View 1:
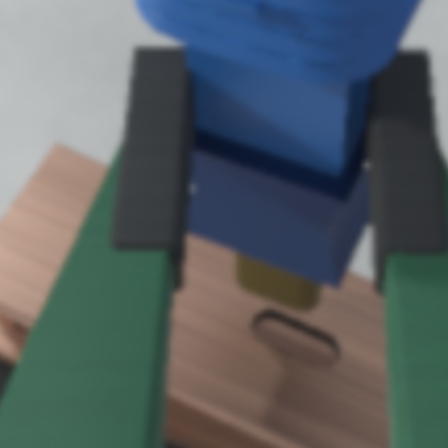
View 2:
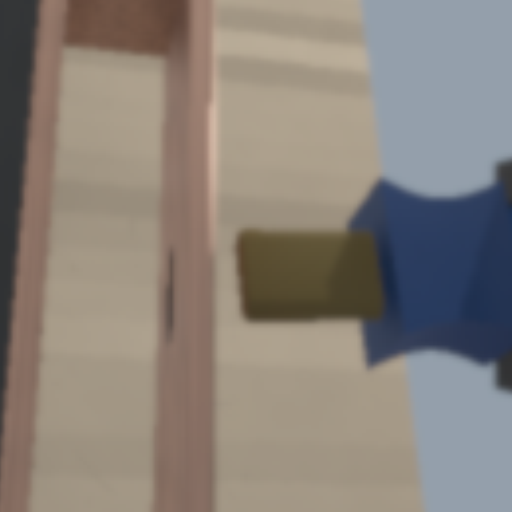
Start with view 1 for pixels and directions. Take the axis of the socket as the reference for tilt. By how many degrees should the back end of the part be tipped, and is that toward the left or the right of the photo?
4.5°, toward the right.
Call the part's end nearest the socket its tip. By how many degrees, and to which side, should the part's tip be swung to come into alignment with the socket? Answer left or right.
4.5 degrees, left
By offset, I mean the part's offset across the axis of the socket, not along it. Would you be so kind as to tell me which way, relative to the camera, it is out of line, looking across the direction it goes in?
Away from the camera
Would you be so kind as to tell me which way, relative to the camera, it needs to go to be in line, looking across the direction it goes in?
Toward the camera
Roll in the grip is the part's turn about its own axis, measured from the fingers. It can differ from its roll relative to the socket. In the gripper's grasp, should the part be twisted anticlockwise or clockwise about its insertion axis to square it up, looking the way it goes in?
Anticlockwise
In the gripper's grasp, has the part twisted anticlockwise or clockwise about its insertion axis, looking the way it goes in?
Clockwise
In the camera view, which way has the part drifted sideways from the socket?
To the left
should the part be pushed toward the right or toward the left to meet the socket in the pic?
toward the right
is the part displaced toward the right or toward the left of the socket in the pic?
toward the left
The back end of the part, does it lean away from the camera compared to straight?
Yes
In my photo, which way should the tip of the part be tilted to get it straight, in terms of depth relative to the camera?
Away from the camera
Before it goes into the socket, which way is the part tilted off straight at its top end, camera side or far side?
Far side
